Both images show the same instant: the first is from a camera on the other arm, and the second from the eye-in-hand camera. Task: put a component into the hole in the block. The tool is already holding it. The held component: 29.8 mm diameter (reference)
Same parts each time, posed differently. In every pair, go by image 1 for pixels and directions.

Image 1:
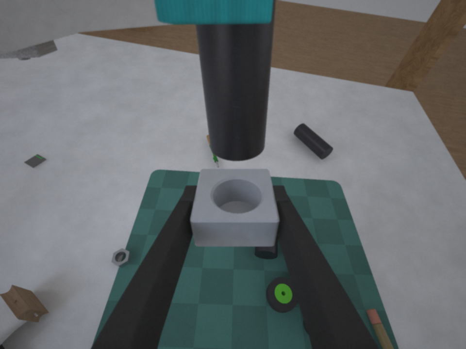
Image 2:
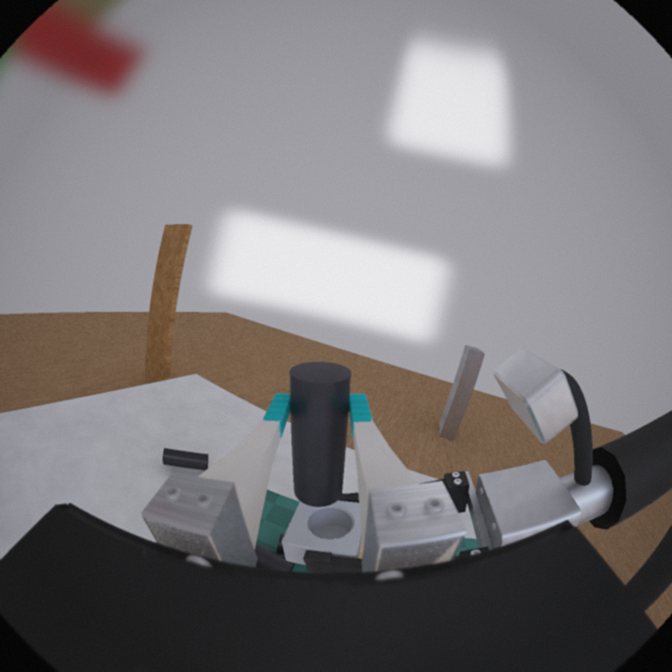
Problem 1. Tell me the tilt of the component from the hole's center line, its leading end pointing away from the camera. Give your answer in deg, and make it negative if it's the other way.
+3

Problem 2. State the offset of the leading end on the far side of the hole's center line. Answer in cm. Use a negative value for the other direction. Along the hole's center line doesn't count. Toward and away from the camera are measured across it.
+0.69

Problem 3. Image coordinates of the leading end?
(237, 144)

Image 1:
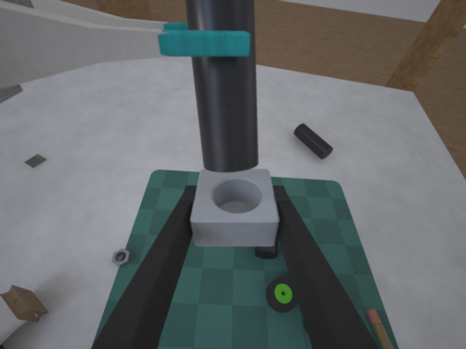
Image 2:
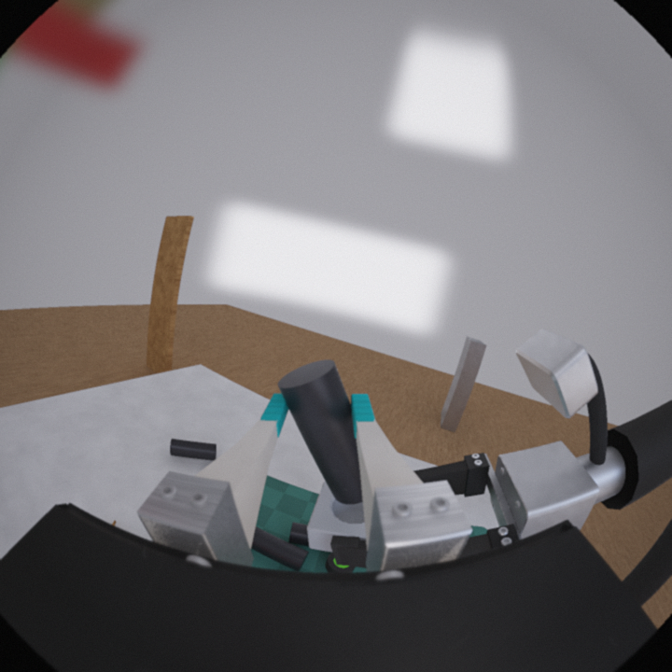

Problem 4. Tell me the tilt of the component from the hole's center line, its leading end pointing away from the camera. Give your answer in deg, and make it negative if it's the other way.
-19

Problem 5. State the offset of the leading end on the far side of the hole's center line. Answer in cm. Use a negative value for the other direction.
-0.06

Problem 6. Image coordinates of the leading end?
(231, 163)

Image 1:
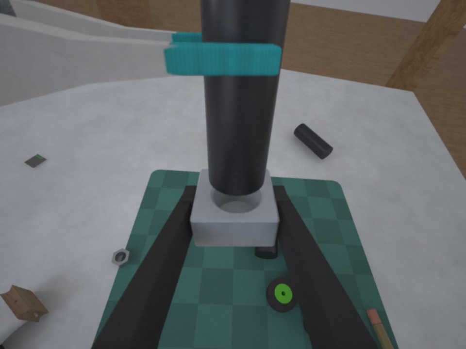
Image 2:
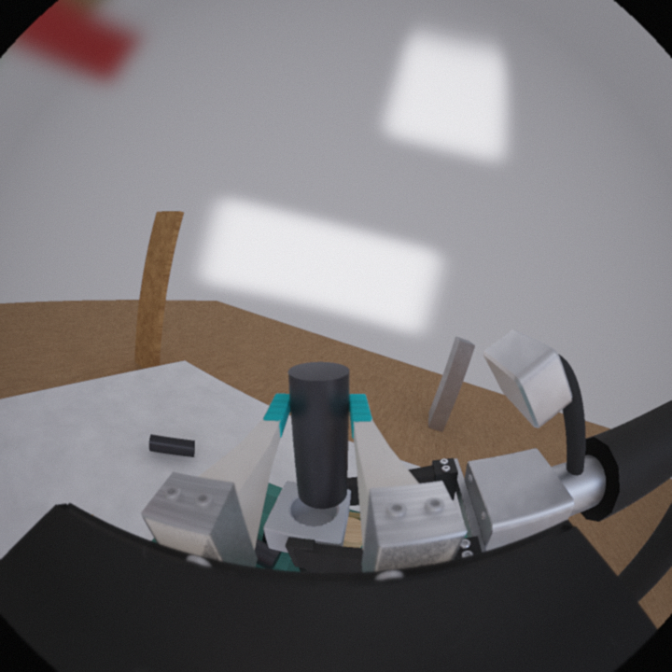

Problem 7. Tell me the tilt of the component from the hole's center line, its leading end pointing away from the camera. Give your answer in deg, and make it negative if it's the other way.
-2

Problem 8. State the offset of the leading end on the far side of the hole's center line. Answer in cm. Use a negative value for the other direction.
-0.61

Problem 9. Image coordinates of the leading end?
(236, 177)
